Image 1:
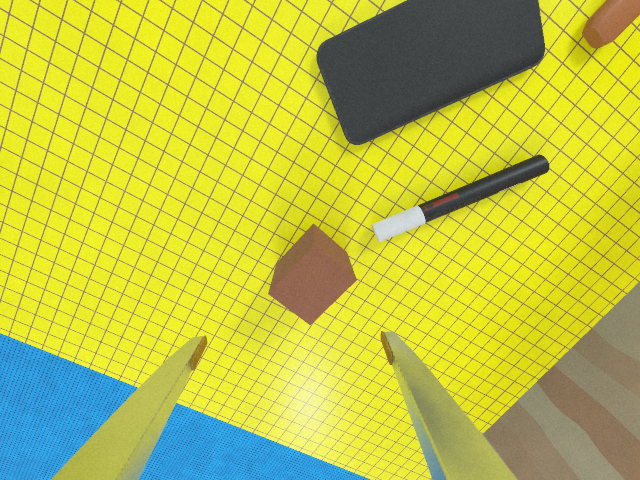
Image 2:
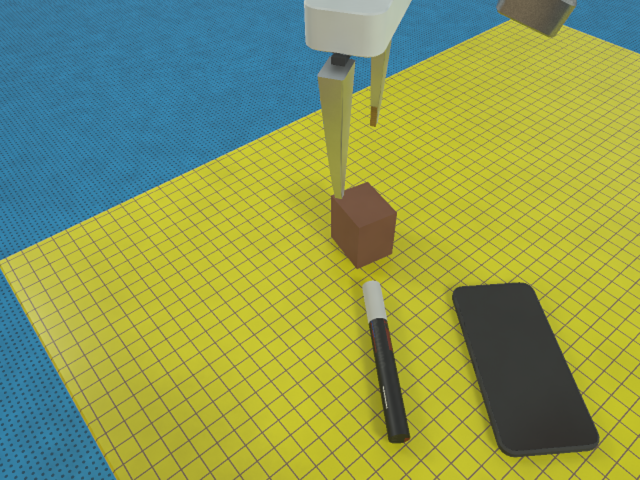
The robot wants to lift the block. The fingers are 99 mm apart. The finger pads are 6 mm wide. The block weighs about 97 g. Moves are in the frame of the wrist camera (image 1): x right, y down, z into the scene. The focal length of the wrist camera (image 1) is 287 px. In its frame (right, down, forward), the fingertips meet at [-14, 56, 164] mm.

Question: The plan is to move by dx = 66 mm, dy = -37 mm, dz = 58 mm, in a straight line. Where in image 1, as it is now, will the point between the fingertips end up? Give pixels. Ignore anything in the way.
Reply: [386, 263]

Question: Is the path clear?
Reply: No.

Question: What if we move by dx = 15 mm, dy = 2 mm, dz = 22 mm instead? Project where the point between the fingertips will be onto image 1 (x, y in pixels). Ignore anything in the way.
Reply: [321, 328]

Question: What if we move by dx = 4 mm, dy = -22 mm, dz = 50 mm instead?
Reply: [306, 284]

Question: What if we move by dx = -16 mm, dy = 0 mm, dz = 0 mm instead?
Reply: [266, 337]

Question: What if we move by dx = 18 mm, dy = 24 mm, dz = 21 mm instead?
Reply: [325, 362]
